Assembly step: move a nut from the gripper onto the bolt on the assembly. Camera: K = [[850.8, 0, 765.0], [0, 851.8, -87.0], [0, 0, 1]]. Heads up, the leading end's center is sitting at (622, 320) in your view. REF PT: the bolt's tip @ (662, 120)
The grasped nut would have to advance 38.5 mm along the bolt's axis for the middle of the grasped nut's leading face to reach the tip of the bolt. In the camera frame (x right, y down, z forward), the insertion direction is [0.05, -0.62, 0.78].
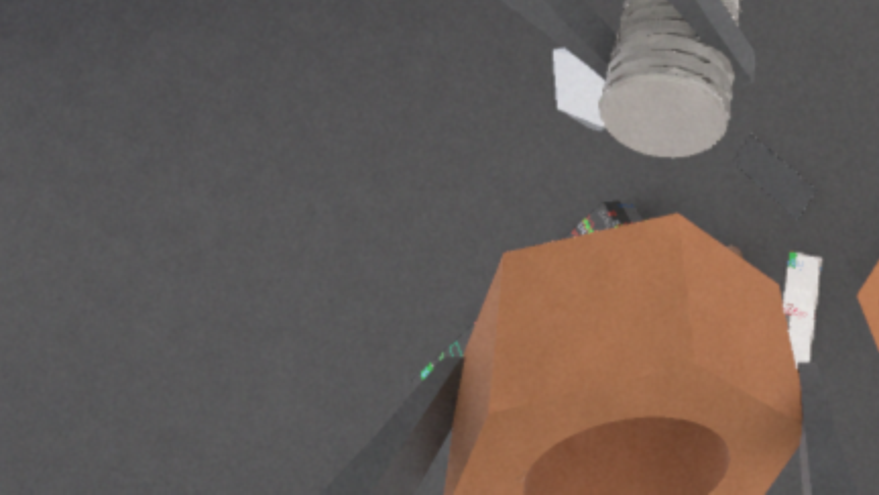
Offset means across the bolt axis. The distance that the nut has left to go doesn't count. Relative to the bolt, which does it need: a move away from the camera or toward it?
away
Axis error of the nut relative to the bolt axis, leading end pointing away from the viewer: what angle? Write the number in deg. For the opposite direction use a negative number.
9.8
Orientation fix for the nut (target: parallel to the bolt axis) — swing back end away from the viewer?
Yes
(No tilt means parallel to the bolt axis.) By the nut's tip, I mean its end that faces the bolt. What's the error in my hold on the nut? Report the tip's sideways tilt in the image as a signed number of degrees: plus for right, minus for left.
-11.7°
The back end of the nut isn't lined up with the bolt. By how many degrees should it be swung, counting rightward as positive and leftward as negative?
-11.7°
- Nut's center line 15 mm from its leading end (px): (627, 429)
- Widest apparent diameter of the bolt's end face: 122 px
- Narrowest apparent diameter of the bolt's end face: 76 px
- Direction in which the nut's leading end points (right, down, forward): [-0.18, -0.51, 0.84]
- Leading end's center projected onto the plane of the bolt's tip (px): (663, 100)
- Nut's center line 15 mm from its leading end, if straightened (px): (600, 439)
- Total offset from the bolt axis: 5.5 mm
